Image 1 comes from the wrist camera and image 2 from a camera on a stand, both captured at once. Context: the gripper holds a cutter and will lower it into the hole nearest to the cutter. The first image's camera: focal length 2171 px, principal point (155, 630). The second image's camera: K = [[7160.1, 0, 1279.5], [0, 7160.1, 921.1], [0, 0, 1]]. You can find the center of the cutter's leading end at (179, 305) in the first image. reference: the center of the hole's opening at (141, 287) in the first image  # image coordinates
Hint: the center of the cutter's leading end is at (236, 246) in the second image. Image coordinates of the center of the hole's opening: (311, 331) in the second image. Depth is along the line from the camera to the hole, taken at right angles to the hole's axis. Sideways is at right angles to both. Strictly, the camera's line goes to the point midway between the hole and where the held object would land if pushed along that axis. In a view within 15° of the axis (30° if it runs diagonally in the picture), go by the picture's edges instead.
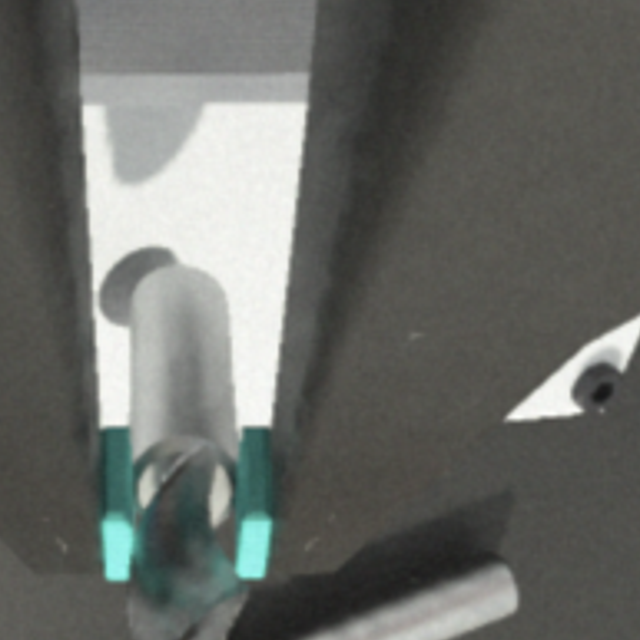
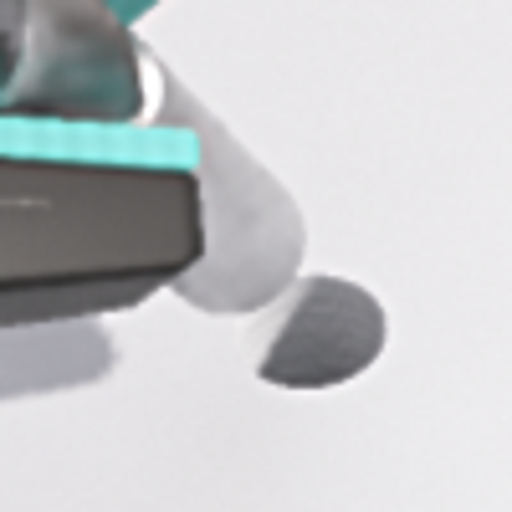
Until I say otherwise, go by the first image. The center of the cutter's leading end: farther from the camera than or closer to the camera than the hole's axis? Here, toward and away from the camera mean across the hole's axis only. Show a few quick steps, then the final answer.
The first image: leading end at (179, 305), hole at (141, 287)
The second image: leading end at (236, 246), hole at (311, 331)
Let g be the gap along the axis, d the offset away from the first image's camera, and s the offset to the right in the first image
s ≈ 1.7 mm
In the first image it looks 3.3 mm out along the axis: 0.69 g + 0.72 d = 3.3
In the second image it looks -3.5 mm across the axis (right is positive): 0.9 d - 0.44 s = -3.5
Solving: g = 8.0 mm, d = -3.1 mm
Final answer: closer
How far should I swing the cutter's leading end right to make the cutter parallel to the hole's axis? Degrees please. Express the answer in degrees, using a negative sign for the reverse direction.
-16
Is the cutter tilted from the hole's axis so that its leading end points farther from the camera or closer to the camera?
farther
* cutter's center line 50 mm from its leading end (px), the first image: (188, 626)
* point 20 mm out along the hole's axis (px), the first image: (241, 414)
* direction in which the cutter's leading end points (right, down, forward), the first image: [0.00, -0.57, 0.82]
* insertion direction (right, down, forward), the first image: [-0.43, -0.65, 0.62]
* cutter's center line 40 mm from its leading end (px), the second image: (27, 41)
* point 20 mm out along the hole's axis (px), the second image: (276, 95)
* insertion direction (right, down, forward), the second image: [-0.01, 0.60, 0.80]
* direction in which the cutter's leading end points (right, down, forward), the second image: [0.13, 0.17, 0.98]
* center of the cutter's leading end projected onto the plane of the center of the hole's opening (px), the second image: (250, 338)
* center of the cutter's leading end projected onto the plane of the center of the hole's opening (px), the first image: (140, 256)
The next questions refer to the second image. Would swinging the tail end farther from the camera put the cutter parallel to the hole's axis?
yes
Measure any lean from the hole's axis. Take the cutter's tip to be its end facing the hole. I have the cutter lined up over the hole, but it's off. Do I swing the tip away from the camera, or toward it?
Toward the camera.
